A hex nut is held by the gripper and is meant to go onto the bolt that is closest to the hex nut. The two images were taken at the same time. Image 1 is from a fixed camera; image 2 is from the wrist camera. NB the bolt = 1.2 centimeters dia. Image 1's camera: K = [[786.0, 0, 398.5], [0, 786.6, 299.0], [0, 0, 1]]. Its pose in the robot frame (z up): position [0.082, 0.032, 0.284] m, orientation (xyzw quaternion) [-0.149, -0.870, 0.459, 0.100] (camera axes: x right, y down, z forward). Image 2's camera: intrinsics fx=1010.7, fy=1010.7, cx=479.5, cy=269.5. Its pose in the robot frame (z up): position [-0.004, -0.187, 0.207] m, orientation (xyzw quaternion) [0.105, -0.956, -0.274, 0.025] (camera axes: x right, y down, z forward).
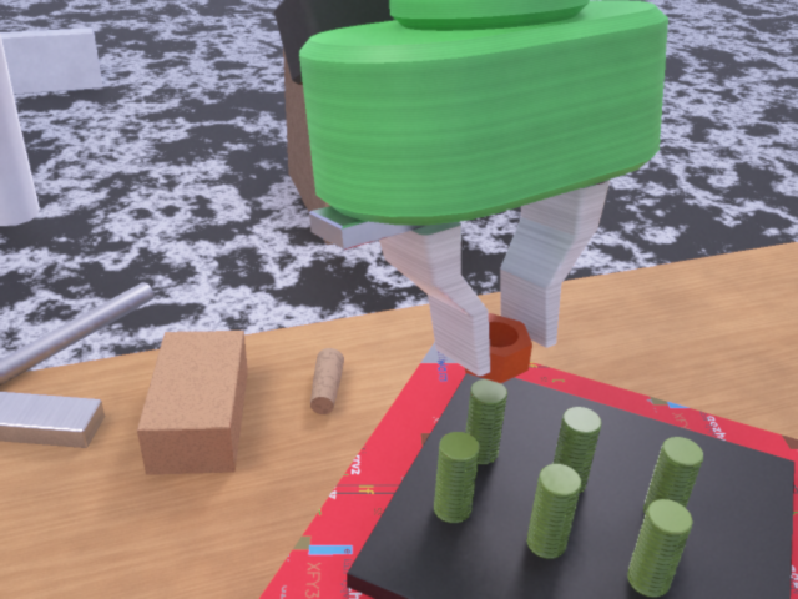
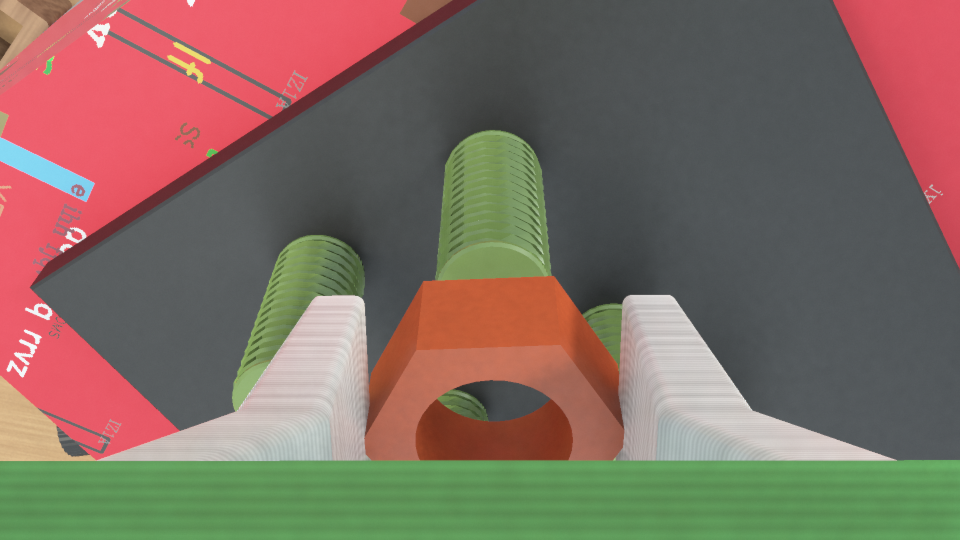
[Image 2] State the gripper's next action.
It's lined up and straight, so slide it straight on.
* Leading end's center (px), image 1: (493, 361)
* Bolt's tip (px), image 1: (489, 390)
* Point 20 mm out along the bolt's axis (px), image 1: (495, 339)
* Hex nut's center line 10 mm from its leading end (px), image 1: (496, 334)
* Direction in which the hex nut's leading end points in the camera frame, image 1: [-0.04, 0.83, 0.56]
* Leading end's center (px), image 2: (493, 366)
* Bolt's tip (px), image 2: (493, 293)
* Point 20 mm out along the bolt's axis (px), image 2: (493, 424)
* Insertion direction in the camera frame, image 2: [0.01, -0.53, 0.85]
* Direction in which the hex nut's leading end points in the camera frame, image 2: [0.01, -0.53, 0.85]
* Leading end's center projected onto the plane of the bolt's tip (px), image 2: (493, 294)
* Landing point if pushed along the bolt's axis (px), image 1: (489, 390)

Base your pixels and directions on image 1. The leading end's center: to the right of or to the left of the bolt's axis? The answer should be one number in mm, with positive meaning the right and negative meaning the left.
0.1
